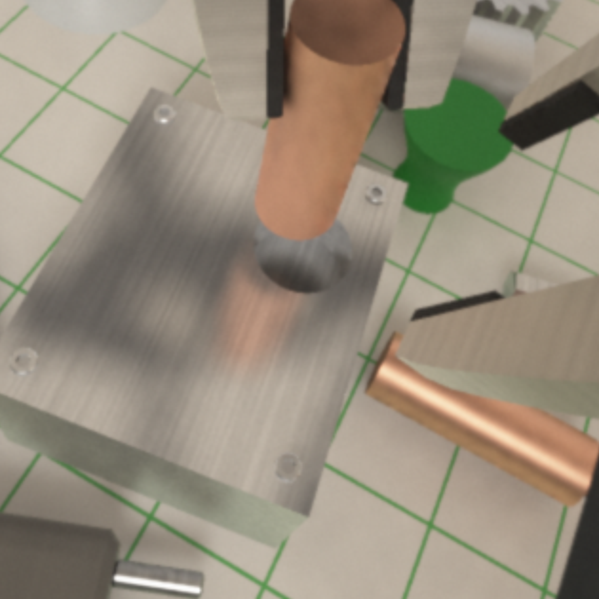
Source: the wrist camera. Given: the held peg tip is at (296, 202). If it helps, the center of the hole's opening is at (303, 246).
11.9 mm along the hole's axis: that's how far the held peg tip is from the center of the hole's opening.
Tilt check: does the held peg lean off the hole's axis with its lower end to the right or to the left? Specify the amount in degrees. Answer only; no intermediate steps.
Right, 1°

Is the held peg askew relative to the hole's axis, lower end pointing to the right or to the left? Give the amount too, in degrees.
Right, 1°

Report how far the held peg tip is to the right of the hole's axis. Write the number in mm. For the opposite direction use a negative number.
-3.8

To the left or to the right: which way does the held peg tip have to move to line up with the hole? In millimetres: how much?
Right, 3.8 mm

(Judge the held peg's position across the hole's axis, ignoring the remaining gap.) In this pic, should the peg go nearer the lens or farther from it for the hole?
Nearer

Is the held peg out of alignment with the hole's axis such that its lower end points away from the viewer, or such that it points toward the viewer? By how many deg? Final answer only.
Away, 1°
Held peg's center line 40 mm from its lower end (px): (338, 52)
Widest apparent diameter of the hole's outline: 100 px
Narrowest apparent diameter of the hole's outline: 88 px
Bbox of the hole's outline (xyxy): [253, 202, 351, 293]
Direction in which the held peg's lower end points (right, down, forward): [-0.14, 0.56, 0.82]
